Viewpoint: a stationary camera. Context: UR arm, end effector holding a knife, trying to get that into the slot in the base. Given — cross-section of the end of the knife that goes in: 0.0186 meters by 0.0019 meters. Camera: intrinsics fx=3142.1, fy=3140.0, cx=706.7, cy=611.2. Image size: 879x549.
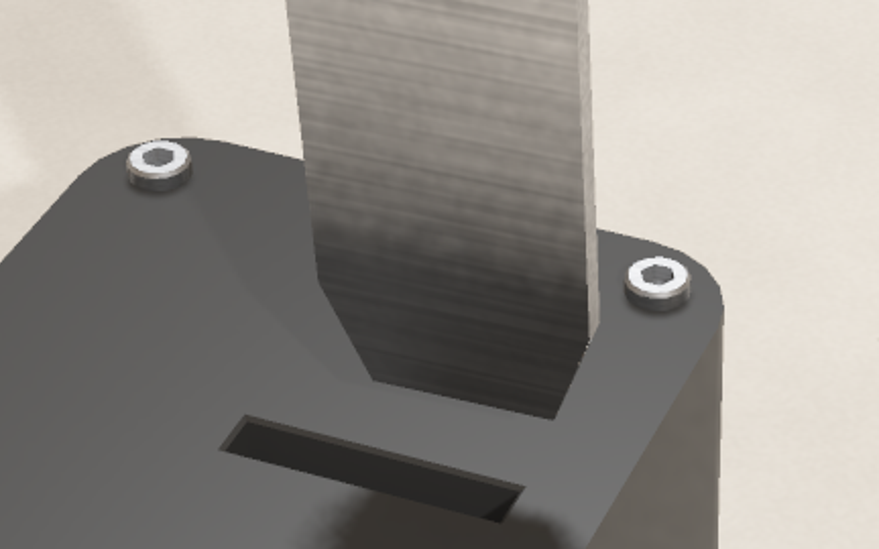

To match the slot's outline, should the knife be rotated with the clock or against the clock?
with
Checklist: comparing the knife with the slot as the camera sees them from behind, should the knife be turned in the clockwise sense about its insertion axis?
Yes
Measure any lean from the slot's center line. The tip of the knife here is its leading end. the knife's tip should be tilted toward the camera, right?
yes
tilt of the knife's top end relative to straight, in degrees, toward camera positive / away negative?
+2°
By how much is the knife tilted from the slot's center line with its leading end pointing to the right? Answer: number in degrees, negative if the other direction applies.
1
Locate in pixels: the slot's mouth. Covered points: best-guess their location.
(371, 468)
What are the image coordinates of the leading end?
(465, 396)
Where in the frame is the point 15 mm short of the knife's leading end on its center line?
(451, 215)
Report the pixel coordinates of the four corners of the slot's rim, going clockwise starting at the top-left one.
(246, 417), (520, 488), (499, 519), (223, 448)
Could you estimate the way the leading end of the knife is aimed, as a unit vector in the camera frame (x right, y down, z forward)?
[0.00, 0.70, 0.71]
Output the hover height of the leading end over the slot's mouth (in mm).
6
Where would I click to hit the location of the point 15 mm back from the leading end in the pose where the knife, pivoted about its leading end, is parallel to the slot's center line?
(456, 208)
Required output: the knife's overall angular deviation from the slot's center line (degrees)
3
